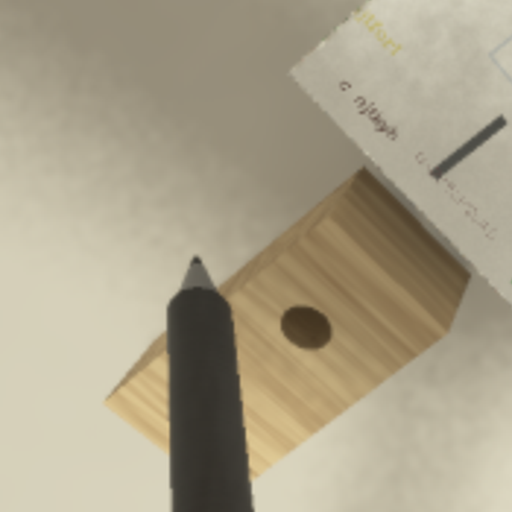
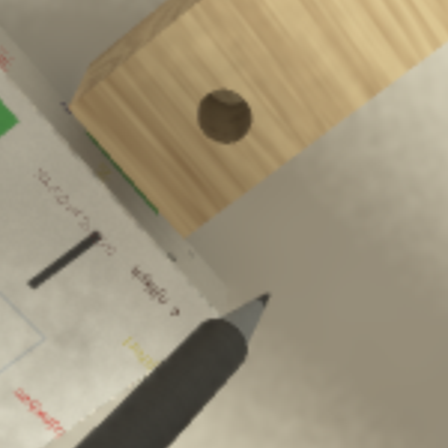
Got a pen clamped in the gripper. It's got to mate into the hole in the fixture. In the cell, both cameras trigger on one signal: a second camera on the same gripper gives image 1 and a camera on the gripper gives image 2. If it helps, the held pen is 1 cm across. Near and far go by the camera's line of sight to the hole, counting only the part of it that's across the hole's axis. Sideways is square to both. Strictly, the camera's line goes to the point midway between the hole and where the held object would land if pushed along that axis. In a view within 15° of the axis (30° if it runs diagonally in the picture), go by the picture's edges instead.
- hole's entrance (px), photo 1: [306, 327]
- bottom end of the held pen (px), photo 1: [196, 257]
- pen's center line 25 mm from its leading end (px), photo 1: [200, 320]
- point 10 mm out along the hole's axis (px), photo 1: [292, 350]
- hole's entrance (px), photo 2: [224, 116]
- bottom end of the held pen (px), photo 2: [267, 295]
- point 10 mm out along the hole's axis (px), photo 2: [222, 134]
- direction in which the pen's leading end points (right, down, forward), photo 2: [0.27, -0.51, 0.82]
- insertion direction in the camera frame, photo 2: [-0.07, -0.57, 0.82]
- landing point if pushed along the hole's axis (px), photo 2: [269, 245]
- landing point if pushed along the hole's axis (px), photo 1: [237, 210]
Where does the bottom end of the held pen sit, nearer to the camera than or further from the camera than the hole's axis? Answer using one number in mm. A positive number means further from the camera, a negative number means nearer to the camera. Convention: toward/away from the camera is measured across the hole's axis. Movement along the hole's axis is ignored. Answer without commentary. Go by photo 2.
24.9
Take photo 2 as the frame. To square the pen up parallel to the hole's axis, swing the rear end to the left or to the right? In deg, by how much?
right, 19.9°
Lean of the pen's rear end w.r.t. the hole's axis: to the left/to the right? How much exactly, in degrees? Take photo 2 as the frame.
left, 19.9°
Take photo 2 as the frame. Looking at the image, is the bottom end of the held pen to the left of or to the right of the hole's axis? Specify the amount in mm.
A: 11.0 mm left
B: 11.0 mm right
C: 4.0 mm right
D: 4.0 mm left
B
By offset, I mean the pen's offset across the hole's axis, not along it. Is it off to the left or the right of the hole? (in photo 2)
right
